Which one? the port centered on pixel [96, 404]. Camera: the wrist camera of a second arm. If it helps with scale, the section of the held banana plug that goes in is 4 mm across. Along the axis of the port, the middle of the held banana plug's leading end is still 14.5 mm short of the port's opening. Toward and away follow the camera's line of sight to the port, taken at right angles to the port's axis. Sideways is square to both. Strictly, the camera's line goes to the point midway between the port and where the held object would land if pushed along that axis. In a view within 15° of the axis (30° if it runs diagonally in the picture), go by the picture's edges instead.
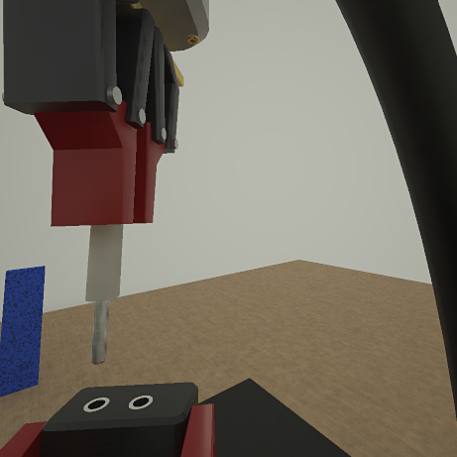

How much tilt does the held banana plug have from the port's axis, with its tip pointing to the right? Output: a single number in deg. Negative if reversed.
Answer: 0.0

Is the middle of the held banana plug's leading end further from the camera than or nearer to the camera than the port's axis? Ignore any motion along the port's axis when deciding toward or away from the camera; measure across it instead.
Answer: Nearer

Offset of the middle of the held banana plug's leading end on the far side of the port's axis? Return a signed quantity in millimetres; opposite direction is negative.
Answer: -7
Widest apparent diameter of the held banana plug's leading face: 11 px
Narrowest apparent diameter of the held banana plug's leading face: 4 px
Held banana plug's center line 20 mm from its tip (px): (103, 290)
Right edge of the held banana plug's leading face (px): (104, 360)
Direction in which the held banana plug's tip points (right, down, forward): [0.03, 0.98, -0.17]
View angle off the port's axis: 64.4°
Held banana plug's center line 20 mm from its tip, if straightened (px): (103, 290)
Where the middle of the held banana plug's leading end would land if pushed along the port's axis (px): (95, 417)
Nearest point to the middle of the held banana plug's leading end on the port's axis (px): (99, 353)
